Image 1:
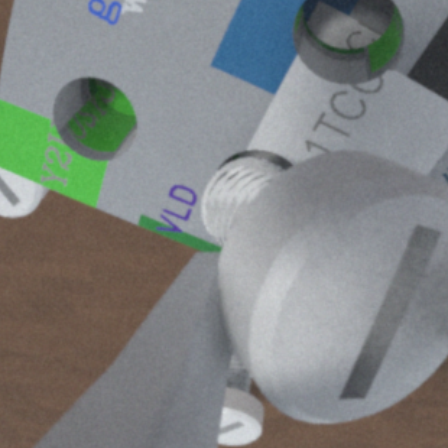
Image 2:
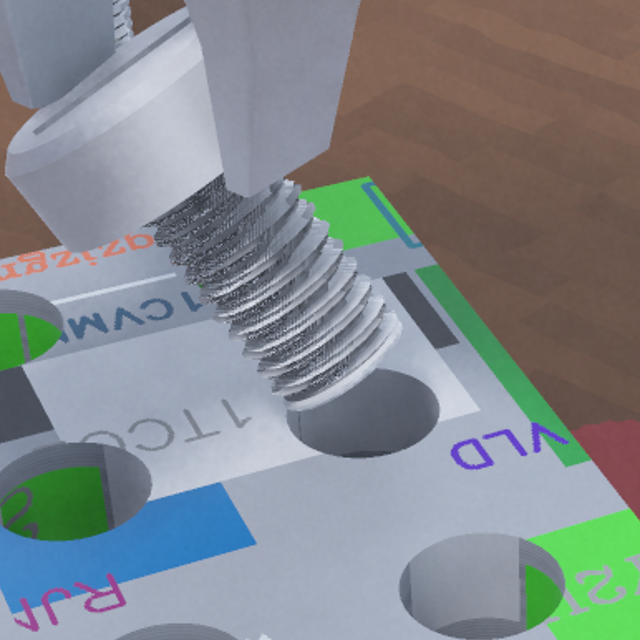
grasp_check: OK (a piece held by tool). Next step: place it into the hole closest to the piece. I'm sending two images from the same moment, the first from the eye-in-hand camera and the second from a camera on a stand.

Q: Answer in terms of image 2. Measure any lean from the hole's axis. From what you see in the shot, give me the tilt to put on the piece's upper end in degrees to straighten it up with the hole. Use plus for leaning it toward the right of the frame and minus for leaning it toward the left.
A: 32°
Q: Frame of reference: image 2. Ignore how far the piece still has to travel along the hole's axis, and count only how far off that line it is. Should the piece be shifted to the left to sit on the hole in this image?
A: No
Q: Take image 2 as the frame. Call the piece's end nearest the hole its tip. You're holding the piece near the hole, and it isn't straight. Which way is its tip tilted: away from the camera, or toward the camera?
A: toward
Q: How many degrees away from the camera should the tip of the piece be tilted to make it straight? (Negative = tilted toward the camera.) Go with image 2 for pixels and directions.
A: 15°
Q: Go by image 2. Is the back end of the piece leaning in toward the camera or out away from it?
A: away
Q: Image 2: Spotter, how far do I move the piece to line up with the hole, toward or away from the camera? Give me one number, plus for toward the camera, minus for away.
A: -3.8 mm
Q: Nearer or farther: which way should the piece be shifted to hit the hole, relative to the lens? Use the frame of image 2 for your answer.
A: Farther
